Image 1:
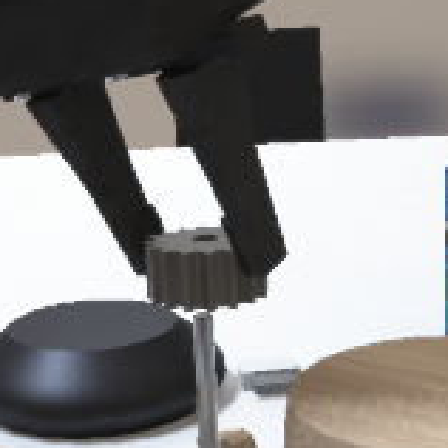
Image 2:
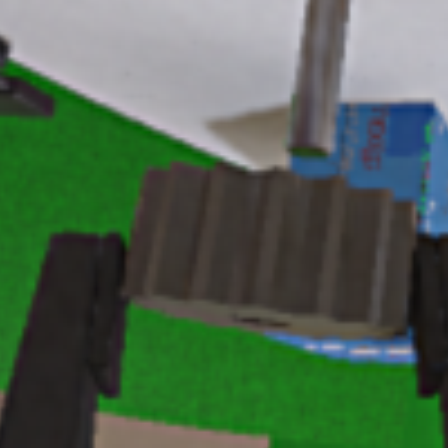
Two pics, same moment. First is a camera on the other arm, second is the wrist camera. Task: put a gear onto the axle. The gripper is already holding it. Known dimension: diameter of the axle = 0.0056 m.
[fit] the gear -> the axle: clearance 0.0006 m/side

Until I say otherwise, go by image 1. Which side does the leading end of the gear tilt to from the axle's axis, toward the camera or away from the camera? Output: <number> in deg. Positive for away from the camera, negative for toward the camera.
0.0
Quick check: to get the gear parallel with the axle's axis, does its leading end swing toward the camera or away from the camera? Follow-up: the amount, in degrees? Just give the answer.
0.0°
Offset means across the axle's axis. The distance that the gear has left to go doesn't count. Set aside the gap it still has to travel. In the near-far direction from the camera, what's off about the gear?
It's too near the camera.
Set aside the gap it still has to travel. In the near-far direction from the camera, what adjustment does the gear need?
Move it farther from the camera.
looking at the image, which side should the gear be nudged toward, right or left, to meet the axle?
left
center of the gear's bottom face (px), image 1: (208, 294)
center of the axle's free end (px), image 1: (202, 314)
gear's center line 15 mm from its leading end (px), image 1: (205, 239)
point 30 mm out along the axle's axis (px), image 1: (196, 204)
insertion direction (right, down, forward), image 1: [0.06, 0.98, 0.16]
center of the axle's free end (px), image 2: (307, 154)
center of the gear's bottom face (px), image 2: (280, 199)
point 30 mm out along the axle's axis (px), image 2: (270, 397)
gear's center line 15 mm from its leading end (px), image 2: (261, 320)
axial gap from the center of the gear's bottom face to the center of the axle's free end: 6 mm
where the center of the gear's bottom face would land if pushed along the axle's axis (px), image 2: (287, 151)
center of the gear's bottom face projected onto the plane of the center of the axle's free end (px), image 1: (209, 315)
